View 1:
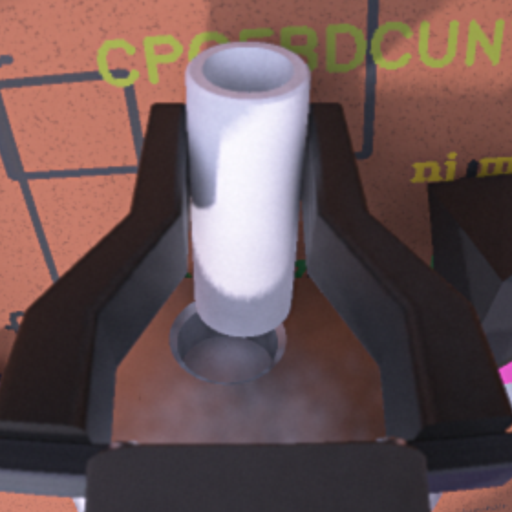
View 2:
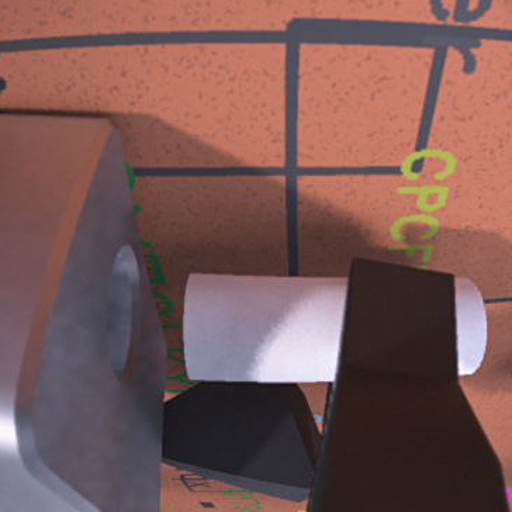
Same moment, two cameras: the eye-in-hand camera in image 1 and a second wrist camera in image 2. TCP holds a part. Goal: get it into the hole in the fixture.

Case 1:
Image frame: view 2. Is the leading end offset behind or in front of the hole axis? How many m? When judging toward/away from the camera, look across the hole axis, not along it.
0.0035 m behind

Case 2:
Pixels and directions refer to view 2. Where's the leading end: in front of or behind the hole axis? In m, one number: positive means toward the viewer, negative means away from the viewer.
-0.0035
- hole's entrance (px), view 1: (227, 336)
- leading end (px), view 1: (243, 299)
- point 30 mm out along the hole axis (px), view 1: (227, 257)
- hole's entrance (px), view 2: (125, 315)
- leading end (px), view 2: (191, 326)
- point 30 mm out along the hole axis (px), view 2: (257, 321)
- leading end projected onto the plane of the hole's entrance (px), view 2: (129, 322)
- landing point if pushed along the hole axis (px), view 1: (242, 335)

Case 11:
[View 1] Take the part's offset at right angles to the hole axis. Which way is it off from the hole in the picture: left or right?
Right
